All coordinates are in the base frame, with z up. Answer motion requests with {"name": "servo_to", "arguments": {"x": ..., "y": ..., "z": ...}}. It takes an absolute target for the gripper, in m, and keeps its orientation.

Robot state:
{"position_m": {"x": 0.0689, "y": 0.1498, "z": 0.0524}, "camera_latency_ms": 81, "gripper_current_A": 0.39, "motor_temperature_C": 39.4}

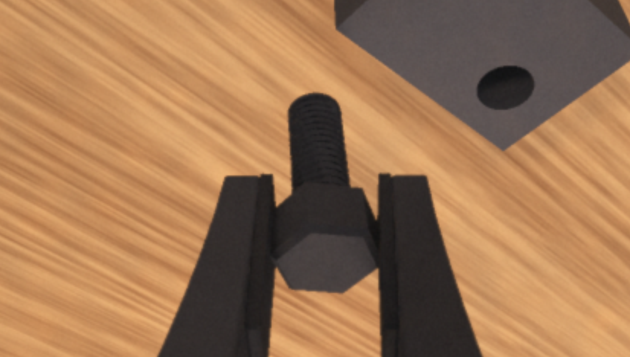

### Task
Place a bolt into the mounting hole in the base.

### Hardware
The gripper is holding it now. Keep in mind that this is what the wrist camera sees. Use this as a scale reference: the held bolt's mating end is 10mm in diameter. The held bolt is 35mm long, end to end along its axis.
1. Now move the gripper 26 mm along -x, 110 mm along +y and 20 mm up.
{"name": "servo_to", "arguments": {"x": 0.0429, "y": 0.2598, "z": 0.0724}}

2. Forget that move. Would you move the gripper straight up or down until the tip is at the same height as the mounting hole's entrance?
{"name": "servo_to", "arguments": {"x": 0.0689, "y": 0.1498, "z": 0.0447}}
